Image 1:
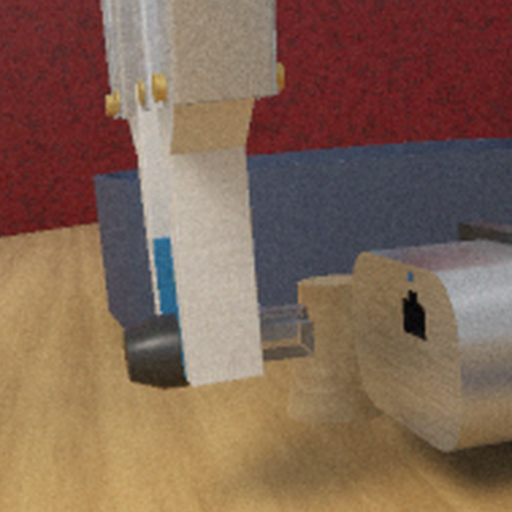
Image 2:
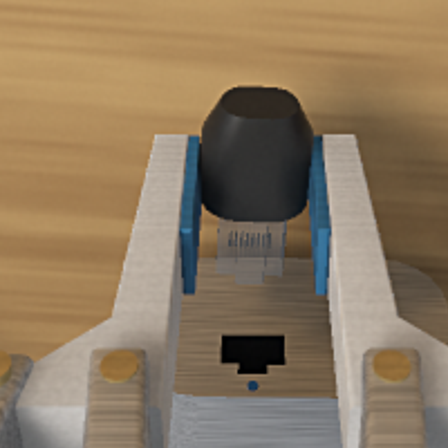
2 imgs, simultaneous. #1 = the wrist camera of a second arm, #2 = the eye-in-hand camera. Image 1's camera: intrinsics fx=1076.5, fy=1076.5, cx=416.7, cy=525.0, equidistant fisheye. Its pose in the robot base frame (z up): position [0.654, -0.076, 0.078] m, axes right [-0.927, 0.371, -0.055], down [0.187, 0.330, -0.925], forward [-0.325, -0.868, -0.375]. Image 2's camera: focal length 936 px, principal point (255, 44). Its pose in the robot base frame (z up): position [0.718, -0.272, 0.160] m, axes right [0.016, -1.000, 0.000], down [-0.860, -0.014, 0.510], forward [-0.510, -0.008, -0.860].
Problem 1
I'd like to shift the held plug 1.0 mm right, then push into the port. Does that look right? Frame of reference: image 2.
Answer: No. Swing the held plug's tail end 2° left, pivoting on its leading end. Then make that move, and push it straight in.
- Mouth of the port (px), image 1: (413, 318)
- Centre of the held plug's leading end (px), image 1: (306, 333)
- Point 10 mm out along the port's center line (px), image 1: (366, 325)
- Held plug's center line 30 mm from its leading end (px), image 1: (152, 352)
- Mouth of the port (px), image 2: (252, 349)
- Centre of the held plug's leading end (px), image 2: (249, 262)
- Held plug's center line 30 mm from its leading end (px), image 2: (258, 126)
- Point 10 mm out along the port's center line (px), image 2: (253, 311)
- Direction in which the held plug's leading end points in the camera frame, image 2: [-0.05, 0.85, 0.52]
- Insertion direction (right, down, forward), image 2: [-0.02, 0.86, 0.51]
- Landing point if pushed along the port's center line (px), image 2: (247, 350)
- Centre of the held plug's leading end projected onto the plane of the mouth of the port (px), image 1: (415, 318)

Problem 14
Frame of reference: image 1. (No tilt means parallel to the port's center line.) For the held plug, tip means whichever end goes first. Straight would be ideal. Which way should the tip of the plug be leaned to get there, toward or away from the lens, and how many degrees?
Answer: Away from the lens, 2°

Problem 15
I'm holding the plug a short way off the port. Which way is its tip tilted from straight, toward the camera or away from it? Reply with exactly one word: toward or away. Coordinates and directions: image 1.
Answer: toward
